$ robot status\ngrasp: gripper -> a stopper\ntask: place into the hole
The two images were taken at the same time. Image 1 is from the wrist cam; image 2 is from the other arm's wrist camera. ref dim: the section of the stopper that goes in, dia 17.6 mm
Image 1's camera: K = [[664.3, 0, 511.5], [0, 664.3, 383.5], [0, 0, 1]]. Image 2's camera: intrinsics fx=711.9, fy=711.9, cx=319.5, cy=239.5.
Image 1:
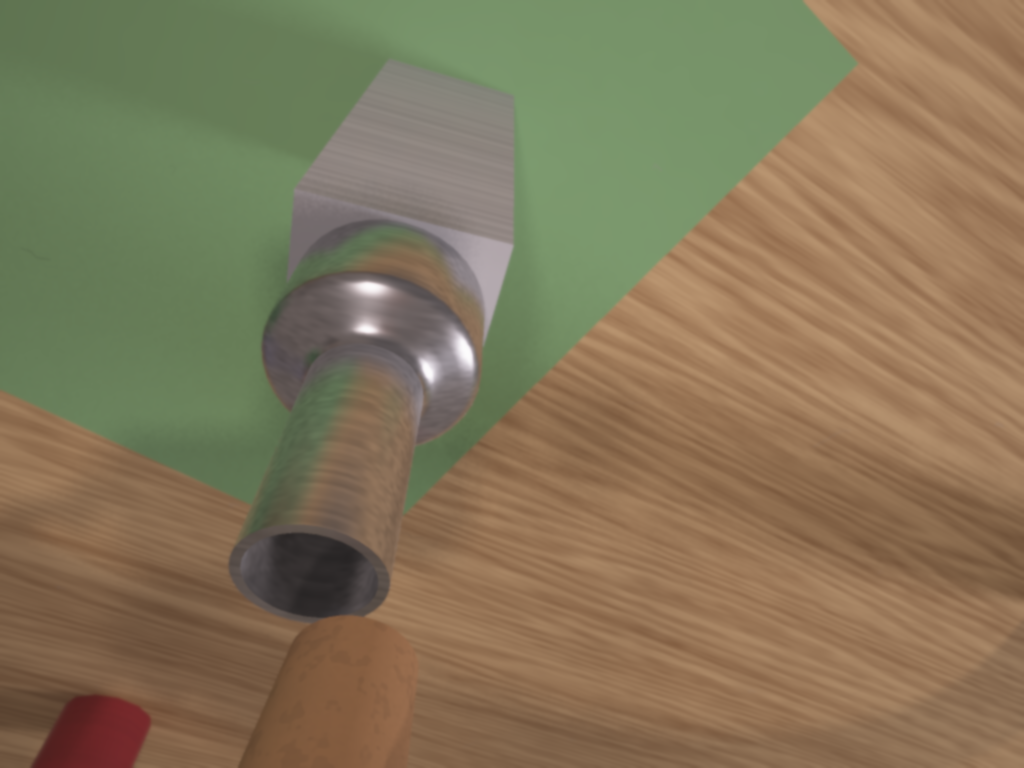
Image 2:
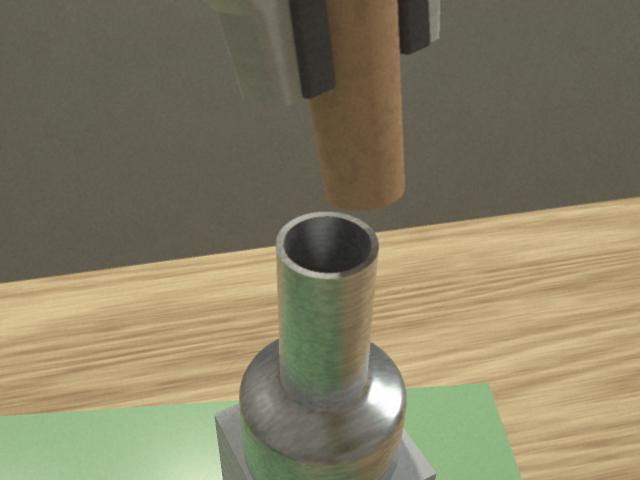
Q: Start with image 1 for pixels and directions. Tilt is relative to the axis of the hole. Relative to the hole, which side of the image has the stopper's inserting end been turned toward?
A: Right
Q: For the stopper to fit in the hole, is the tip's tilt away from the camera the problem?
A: Yes
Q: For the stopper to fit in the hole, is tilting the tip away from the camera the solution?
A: No
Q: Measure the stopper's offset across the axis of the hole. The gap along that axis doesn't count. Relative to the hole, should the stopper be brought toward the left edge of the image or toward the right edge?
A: It should be brought toward the left edge.
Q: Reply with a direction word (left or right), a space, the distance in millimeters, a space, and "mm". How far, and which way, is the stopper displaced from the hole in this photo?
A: right 8 mm
